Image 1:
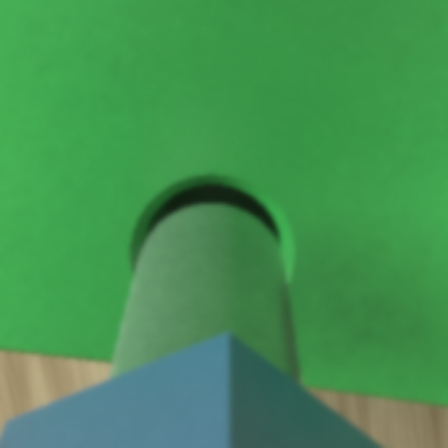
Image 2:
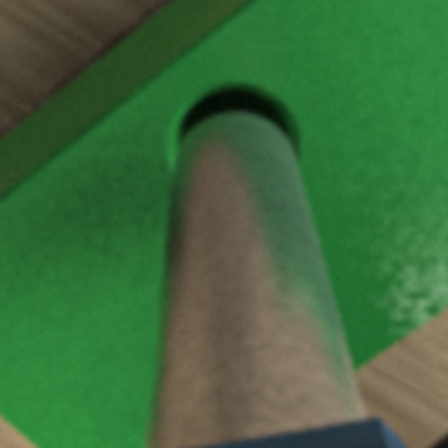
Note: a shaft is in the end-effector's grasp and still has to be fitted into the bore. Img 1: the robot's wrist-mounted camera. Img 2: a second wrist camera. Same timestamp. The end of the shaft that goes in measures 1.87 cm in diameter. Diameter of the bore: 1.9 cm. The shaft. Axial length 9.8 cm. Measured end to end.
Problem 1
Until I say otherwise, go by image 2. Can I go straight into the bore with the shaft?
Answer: Yes. It's lined up and straight, so push it straight in.
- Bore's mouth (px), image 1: [212, 254]
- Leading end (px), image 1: [211, 275]
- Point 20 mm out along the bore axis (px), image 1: [209, 296]
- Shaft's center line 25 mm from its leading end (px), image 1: [208, 337]
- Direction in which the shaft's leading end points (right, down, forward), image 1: [-0.02, -0.47, 0.88]
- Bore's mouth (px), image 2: [233, 146]
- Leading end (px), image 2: [235, 171]
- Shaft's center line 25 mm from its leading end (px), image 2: [241, 250]
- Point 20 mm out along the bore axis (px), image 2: [238, 198]
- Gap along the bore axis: 10.4 mm
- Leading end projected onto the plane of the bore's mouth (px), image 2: [233, 146]
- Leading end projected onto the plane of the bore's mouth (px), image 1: [212, 255]
